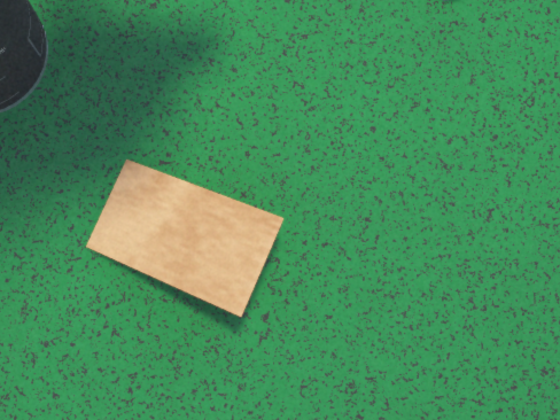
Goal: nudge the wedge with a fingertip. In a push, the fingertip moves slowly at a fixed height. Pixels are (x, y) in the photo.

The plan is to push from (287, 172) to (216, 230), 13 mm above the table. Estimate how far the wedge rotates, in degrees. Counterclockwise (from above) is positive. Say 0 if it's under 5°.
0
